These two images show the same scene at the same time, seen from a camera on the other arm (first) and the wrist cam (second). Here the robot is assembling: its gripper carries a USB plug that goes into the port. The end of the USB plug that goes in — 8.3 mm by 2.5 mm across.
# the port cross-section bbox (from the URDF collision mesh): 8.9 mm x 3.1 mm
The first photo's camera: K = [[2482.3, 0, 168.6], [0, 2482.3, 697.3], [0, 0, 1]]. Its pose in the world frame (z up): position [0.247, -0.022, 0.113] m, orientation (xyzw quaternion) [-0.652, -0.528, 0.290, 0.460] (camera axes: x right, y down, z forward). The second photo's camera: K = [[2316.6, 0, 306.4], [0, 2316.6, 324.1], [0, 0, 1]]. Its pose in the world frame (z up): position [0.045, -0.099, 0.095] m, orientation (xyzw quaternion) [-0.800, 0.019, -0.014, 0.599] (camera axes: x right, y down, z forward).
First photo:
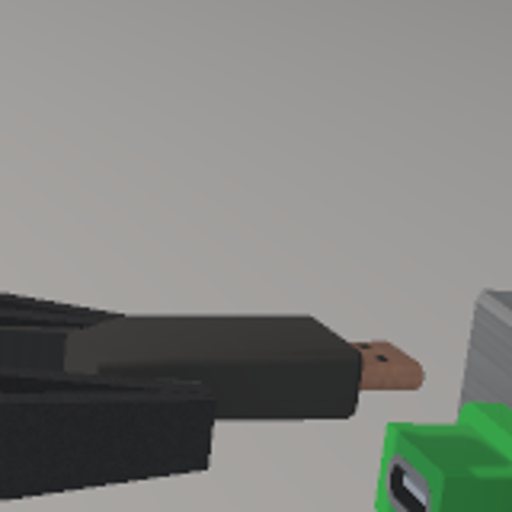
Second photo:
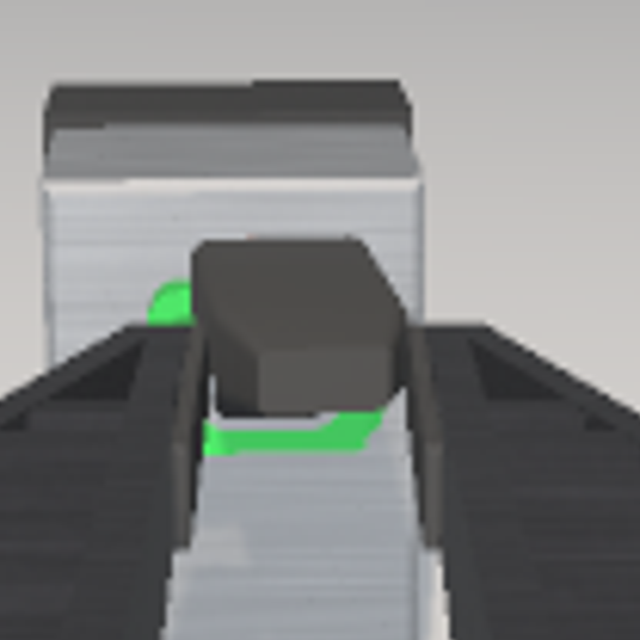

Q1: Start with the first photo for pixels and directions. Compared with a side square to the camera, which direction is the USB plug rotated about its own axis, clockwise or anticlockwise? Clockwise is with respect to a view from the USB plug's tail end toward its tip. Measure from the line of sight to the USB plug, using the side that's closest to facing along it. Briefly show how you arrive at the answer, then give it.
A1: Across its tip, its midline runs from [402, 379] to [406, 351]
Square to the camera, that would run from [404, 379] to [404, 351]
So it's rolled about 18° clockwise
=> clockwise

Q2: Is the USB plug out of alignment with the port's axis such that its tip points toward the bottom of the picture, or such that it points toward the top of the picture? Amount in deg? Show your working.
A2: Tip at [404, 365]
30 mm back along its center line: [85, 368]
If it were straight, that would be at [76, 358]
The difference has a component of 10.4 px toward the bottom of the picture
At about 11.92 px/mm, that's 10.4 / 11.92 = 0.9 mm
Its tail end leans asin(0.9 / 30) = 2° that way, so its tip points toward the top of the picture
=> up, 2 deg

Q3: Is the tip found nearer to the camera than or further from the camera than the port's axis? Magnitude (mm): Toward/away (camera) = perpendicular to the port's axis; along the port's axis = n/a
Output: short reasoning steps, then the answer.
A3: The first photo: tip at [404, 365], port at [408, 492]
The second photo: tip at [266, 253], port at [270, 398]
Let g be the gap along the axis, d the offset away from the first photo's camera, and s the offset downward in the first photo
s ≈ -11.3 mm
In the first photo it looks 0.5 mm out along the axis: 0.92 g + 0.38 d + 0.01 s = 0.5
In the second photo it looks 0.9 mm across the axis (right is positive): -0.97 d + 0.23 s = 0.9
Solving: g = 2.2 mm, d = -3.6 mm
=> nearer, 3.6 mm

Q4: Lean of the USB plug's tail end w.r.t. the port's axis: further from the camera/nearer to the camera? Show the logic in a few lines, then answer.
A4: Tip at [404, 365]
30 mm back along its center line: [85, 368]
If it were straight, that would be at [76, 358]
The difference has a component of 7.3 px nearer to the camera
At about 3.08 px/mm, that's 7.3 / 3.08 = 2.4 mm
Its tail end leans asin(2.4 / 30) = 5° that way, so its tip points further from the camera
=> nearer
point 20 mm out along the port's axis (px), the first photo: [198, 491]
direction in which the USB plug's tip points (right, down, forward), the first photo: [0.93, -0.06, 0.36]
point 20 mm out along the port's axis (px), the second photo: [280, 492]
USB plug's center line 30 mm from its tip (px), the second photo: [324, 378]
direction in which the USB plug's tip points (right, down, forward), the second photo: [-0.13, -0.28, 0.95]
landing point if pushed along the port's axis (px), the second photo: [266, 246]
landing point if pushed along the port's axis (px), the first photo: [426, 366]
